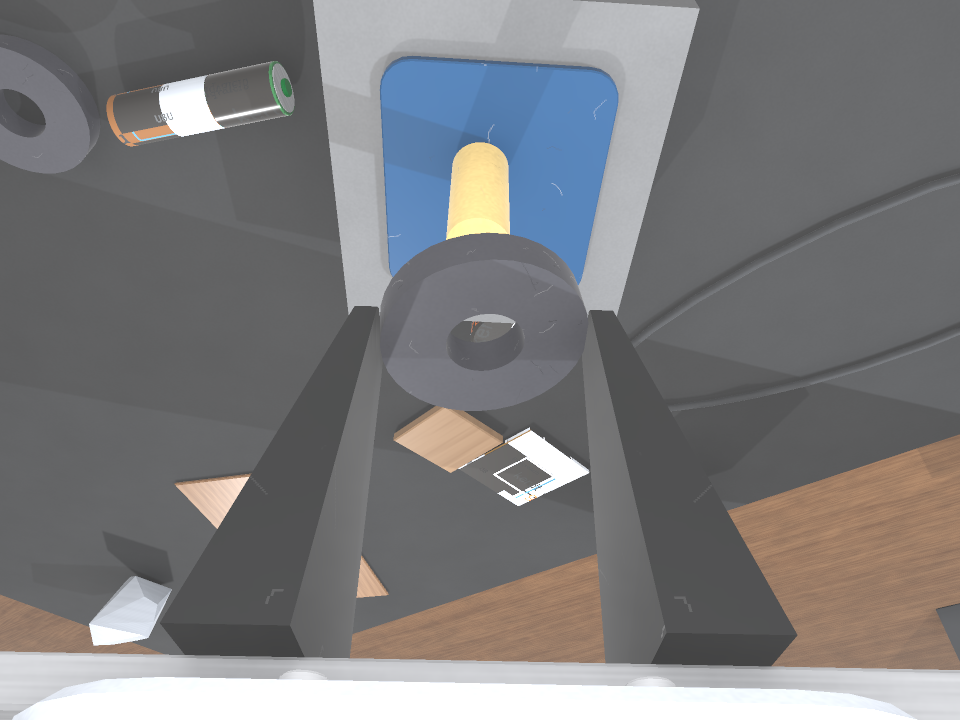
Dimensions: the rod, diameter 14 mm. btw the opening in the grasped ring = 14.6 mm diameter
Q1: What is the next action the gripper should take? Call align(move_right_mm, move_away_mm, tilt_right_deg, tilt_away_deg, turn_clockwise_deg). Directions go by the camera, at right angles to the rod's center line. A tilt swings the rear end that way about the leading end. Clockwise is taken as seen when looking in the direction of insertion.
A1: align(-1.0, 1.1, -7, 0, 0)

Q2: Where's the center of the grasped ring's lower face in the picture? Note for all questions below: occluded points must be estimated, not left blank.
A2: (480, 315)

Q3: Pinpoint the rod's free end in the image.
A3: (477, 250)

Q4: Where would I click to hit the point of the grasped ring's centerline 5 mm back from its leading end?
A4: (483, 333)

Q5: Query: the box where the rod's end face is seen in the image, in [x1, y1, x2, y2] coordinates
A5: [454, 231, 501, 269]

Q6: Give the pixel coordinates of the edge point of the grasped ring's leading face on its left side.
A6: (380, 320)

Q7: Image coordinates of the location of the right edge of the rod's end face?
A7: (501, 251)

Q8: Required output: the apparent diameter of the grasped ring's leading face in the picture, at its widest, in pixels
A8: 200 px

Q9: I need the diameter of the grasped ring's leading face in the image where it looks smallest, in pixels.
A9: 148 px

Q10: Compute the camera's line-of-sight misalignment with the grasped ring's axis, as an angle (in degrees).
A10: 43 degrees

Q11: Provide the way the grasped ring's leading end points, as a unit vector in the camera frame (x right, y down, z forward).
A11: [-0.11, -0.71, 0.69]

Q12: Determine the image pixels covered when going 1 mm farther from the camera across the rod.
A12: 3.8

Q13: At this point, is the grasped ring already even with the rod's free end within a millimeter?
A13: no

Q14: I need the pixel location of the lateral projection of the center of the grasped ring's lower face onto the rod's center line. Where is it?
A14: (475, 319)
